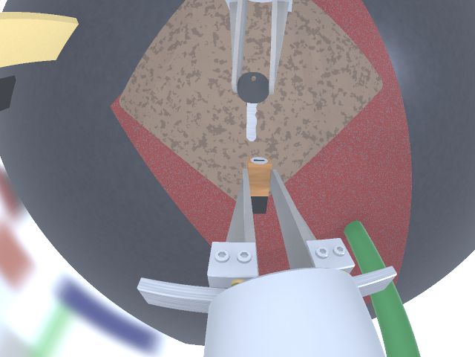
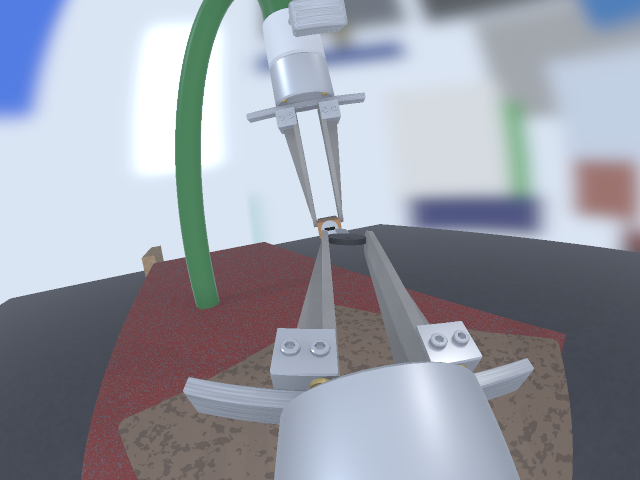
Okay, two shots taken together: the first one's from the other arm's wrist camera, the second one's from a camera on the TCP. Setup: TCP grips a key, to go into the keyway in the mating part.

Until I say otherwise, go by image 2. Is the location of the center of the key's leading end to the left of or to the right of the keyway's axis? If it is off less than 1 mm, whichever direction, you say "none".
Right
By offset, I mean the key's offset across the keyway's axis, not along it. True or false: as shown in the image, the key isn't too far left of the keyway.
True
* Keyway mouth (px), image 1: (259, 160)
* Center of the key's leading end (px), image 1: (251, 140)
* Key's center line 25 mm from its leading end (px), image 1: (252, 110)
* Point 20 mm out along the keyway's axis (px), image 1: (260, 137)
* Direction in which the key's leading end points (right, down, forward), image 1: [-0.01, 0.89, 0.47]
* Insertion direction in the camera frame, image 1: [-0.02, 0.88, 0.48]
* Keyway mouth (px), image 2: (329, 228)
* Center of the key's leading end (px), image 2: (339, 230)
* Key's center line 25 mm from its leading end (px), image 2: (343, 234)
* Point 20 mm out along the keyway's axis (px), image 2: (331, 231)
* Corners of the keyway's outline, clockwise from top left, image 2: (324, 228), (334, 226), (335, 229), (325, 231)
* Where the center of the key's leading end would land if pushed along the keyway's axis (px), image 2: (338, 227)
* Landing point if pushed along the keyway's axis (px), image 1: (250, 159)
